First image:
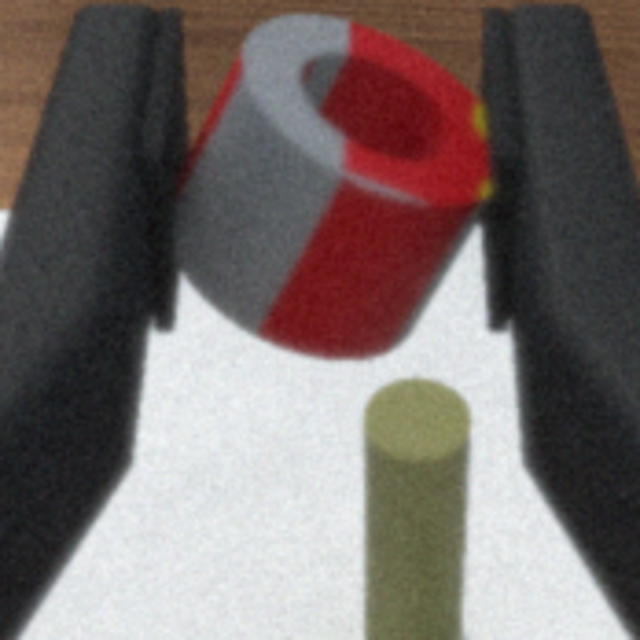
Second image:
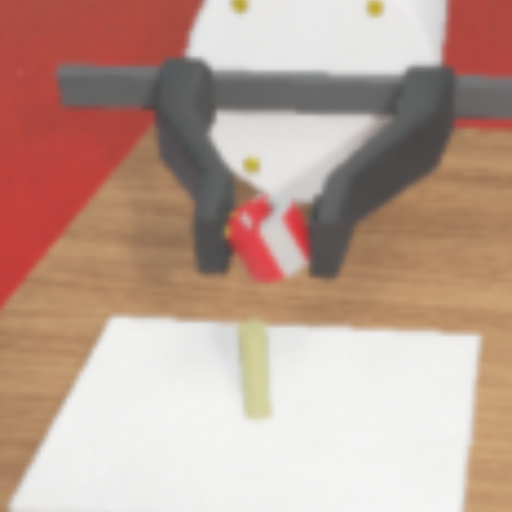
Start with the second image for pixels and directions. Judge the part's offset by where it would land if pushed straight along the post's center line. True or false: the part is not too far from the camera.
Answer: False
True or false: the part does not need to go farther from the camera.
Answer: True
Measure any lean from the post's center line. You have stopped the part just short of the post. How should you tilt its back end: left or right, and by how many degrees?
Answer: Right, 25°
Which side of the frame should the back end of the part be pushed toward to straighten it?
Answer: Right
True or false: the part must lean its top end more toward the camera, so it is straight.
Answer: False
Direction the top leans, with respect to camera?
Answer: Toward the camera.
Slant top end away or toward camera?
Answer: away
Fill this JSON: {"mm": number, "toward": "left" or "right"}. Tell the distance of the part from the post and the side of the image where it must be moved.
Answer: {"mm": 8.0, "toward": "left"}
